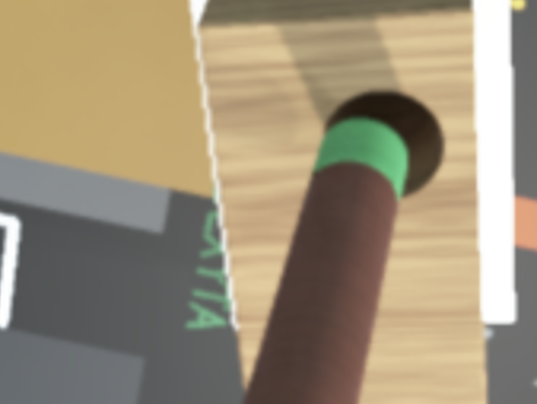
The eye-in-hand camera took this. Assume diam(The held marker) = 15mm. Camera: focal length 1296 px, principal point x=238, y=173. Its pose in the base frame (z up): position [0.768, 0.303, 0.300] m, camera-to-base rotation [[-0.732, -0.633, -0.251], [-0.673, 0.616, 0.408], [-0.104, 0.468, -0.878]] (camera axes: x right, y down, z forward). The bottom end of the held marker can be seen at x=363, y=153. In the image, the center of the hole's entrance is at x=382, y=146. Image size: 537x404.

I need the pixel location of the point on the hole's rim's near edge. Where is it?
x=384, y=90

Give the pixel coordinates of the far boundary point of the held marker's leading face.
x=363, y=184

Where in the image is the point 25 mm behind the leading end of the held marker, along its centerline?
x=340, y=244

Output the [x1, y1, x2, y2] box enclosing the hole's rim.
[320, 90, 444, 200]

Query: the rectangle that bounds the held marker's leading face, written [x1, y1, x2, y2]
[326, 121, 401, 184]

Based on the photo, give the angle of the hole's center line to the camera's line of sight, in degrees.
26.7

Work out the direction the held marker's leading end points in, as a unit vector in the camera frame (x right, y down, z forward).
[0.22, -0.58, 0.79]

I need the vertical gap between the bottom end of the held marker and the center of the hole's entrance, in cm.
0.79

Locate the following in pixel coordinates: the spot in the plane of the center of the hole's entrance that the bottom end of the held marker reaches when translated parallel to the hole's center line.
x=364, y=132

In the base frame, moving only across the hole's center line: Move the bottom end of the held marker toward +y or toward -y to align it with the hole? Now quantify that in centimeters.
0.03 cm -y

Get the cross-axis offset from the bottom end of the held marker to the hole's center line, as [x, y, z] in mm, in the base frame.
[-4.1, -0.3, 0.0]

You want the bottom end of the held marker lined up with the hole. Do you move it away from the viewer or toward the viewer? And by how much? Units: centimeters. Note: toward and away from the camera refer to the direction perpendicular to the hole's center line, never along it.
0.27 cm away

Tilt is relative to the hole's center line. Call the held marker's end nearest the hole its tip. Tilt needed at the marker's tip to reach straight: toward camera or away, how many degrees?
Away, 7.7°

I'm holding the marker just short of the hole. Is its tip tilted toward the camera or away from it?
Toward the camera.

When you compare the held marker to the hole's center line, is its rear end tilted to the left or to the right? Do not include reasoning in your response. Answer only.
Left

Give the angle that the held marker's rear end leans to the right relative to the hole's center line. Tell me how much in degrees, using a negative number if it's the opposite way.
-6.8

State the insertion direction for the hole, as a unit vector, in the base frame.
[0.00, 0.00, -1.00]
